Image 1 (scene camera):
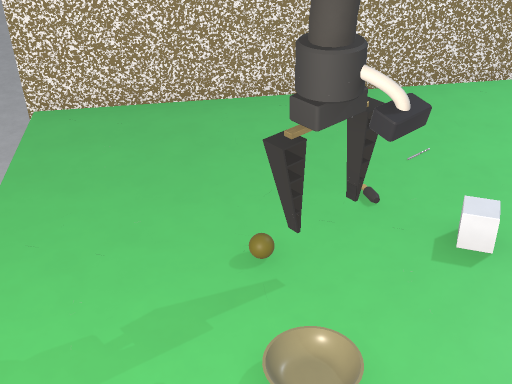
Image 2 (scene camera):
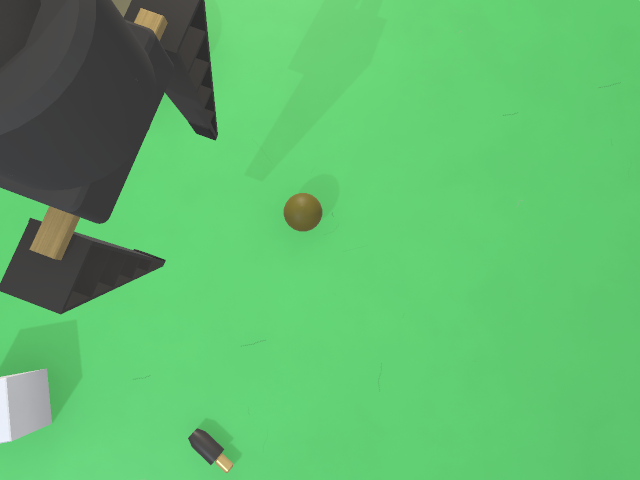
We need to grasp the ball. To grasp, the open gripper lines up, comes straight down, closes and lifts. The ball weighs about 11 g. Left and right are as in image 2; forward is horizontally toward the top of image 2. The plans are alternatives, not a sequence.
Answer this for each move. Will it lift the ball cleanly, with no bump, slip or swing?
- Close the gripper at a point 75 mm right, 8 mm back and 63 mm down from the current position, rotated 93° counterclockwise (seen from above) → No.
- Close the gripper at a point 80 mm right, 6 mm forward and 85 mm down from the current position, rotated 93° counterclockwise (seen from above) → Yes.
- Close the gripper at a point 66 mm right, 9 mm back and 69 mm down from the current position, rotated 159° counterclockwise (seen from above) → Yes.
